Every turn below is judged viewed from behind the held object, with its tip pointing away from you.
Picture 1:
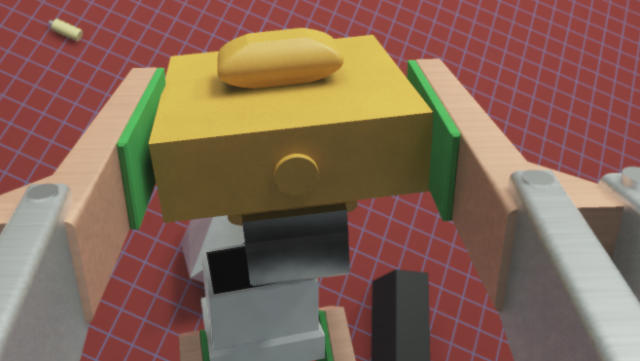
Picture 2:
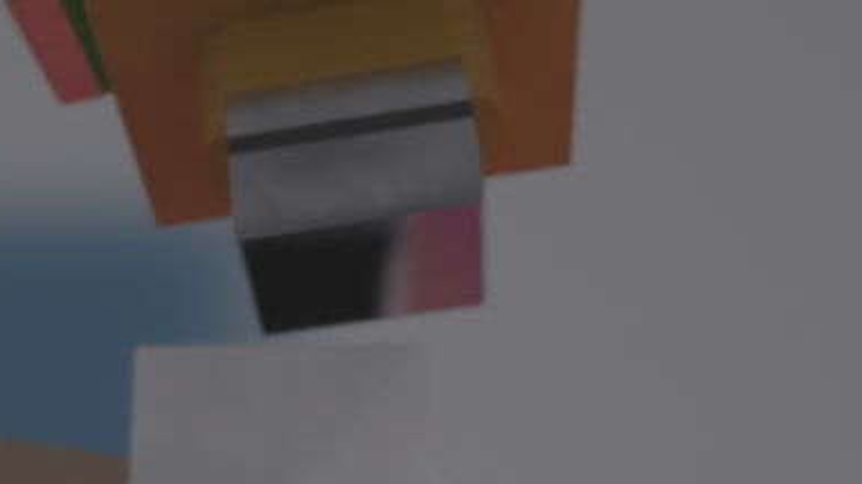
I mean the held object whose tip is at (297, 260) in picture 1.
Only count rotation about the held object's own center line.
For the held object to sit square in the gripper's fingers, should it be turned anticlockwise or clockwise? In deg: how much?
5° clockwise

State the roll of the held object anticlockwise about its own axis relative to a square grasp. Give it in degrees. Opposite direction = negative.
5

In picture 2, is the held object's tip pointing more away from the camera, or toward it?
toward
